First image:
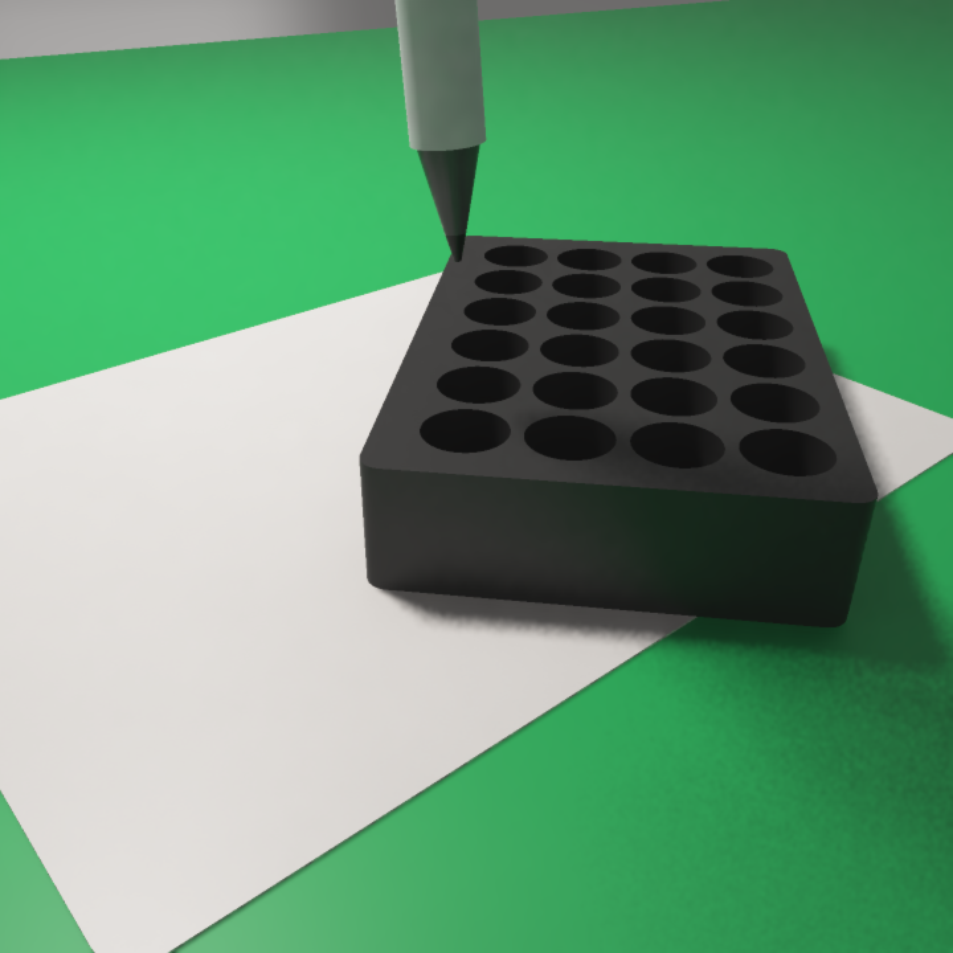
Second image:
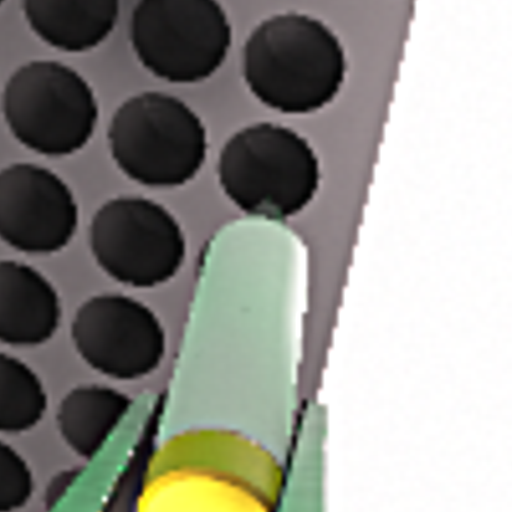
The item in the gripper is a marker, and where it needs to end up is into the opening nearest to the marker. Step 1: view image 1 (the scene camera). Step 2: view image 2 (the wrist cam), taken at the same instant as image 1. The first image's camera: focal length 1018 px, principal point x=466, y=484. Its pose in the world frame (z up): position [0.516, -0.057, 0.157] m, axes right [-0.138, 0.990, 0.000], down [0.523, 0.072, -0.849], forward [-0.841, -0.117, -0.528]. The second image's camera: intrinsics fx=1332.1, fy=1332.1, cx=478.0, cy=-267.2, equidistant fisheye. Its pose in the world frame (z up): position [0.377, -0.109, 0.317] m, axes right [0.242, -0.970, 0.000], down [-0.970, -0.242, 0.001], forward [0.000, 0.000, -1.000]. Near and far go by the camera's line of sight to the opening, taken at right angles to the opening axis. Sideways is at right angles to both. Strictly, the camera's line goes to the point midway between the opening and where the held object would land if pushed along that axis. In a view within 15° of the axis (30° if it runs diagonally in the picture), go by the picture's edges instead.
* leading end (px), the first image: x=457, y=260
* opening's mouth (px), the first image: x=478, y=384
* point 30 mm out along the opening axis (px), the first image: x=479, y=277
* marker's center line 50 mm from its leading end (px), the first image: x=439, y=38
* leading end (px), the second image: x=269, y=201
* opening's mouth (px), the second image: x=268, y=171
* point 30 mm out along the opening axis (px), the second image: x=245, y=218
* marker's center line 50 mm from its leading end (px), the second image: x=246, y=322
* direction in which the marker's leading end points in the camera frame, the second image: [-0.07, -0.06, 1.00]
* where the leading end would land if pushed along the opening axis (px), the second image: x=294, y=144
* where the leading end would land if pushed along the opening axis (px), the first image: x=458, y=396
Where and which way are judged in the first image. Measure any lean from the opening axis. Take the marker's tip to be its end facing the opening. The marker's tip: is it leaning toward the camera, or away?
toward
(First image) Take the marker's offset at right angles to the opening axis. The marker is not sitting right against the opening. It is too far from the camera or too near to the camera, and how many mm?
Too near to the camera, by 7 mm.
